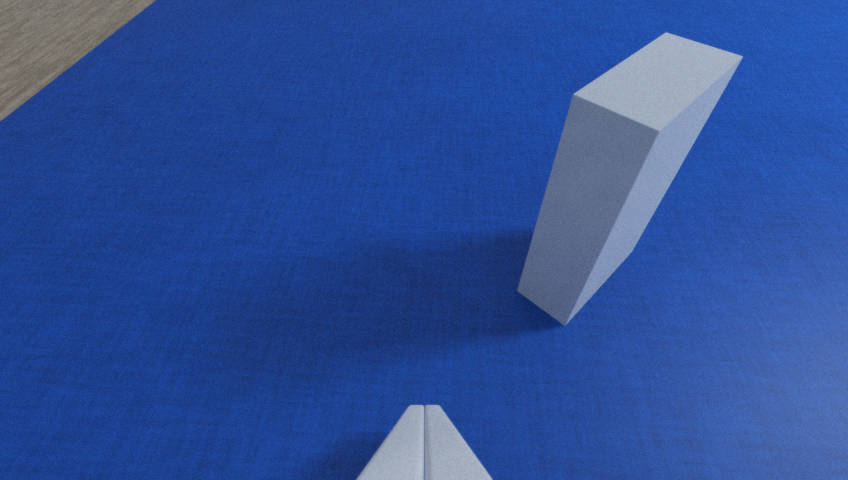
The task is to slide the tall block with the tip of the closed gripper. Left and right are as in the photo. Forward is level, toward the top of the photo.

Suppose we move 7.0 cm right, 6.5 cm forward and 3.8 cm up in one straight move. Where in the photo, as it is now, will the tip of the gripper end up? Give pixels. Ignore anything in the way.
(630, 177)

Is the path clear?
No.
